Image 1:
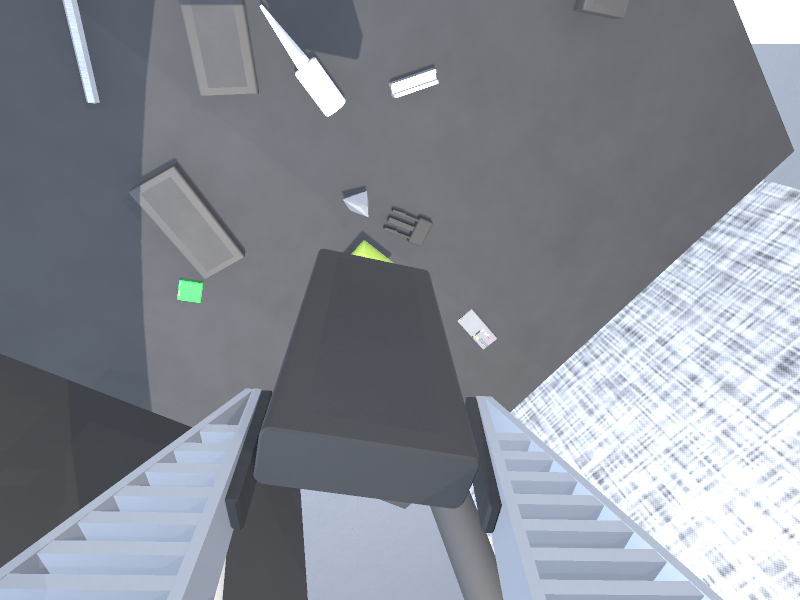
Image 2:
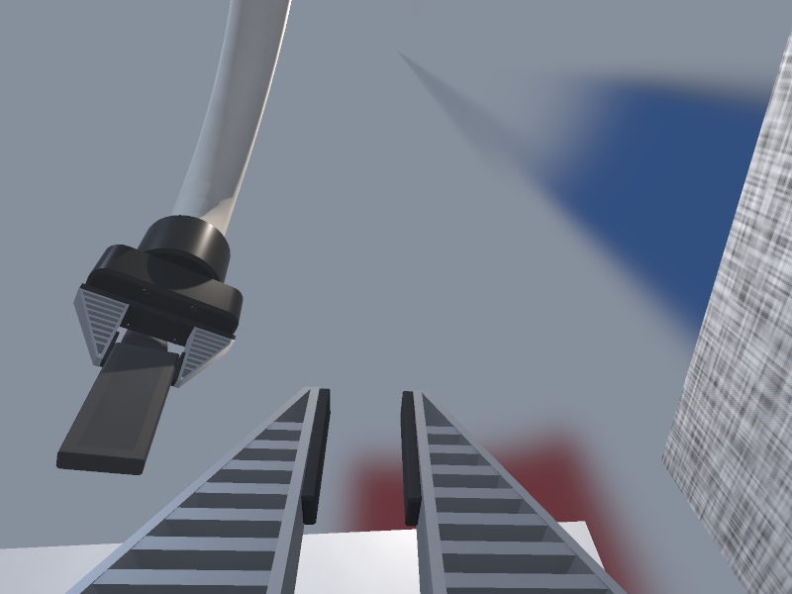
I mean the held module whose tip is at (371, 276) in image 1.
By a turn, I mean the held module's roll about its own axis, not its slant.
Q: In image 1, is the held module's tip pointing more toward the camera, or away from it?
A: Away
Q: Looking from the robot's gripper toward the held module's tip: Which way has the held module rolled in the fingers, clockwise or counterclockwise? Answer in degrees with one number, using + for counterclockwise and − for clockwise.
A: -10
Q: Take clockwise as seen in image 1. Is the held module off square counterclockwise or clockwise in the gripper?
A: Clockwise
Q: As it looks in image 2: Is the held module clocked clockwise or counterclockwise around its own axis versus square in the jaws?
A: Counterclockwise
